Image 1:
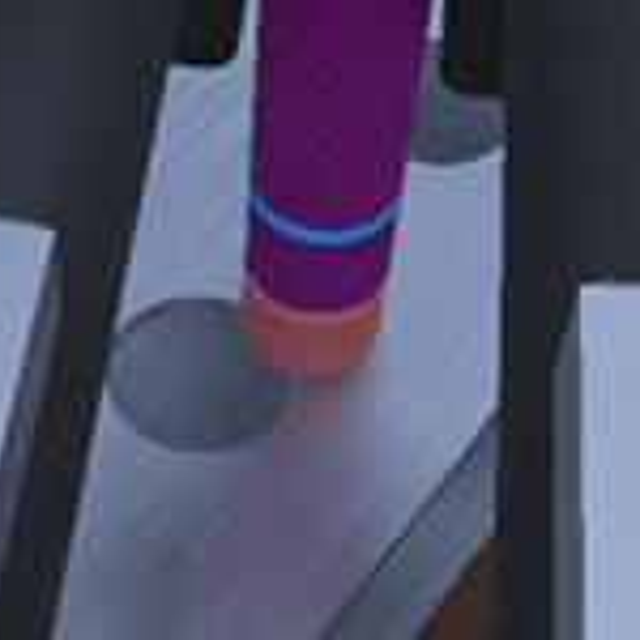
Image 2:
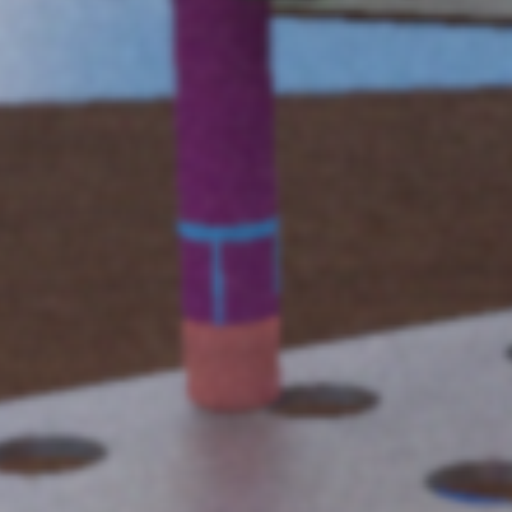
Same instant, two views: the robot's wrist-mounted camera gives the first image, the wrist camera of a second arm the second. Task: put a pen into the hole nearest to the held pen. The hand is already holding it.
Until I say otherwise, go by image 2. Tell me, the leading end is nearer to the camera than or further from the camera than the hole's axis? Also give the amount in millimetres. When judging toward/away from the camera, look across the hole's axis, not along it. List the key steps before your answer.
Image 2: leading end at (233, 403), hole at (317, 400)
Image 1: leading end at (309, 325), hole at (199, 372)
Let g be the gap along the axis, d the offset away from image 2's camera, and s the offset to the right in image 2
s ≈ -8.4 mm
In image 2 it looks 0.0 mm out along the axis: 0.96 g + 0.29 d + 0.01 s = 0.0
In image 1 it looks 3.5 mm out along the axis: 0.49 g - 0.79 d - 0.36 s = 3.5
Solving: g = 0.2 mm, d = -0.5 mm
So: 0.5 mm nearer
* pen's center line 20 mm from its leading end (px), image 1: (328, 158)
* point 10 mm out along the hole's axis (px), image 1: (201, 296)
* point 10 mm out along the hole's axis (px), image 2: (315, 303)
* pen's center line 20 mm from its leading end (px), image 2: (227, 204)
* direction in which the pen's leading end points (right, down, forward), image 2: [0.04, 0.94, 0.33]
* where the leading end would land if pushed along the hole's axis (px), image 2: (233, 404)
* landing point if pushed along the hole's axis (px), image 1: (309, 326)
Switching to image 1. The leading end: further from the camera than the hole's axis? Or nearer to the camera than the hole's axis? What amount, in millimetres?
4.4 mm further
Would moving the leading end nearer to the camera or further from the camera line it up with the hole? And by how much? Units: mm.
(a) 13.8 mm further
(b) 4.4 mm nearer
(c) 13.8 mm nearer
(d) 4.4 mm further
b
